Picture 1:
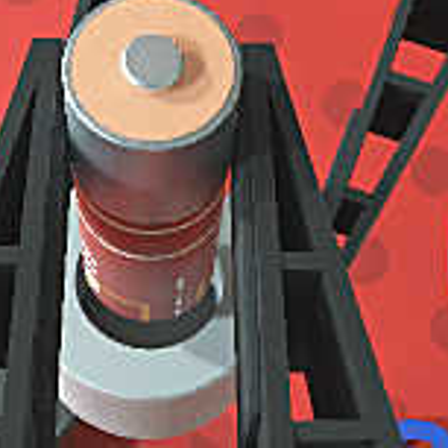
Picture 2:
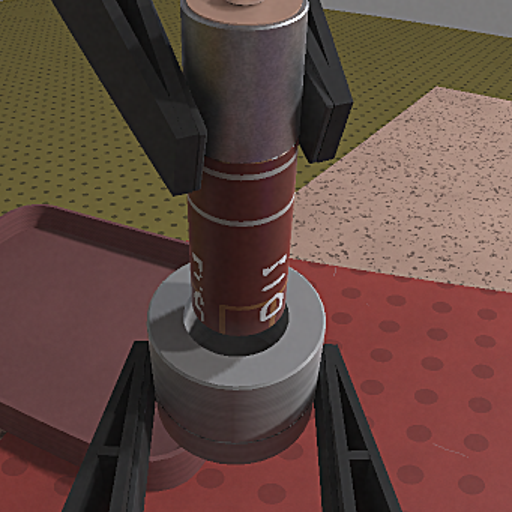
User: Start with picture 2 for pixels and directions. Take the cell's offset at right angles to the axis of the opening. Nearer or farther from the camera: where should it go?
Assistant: farther
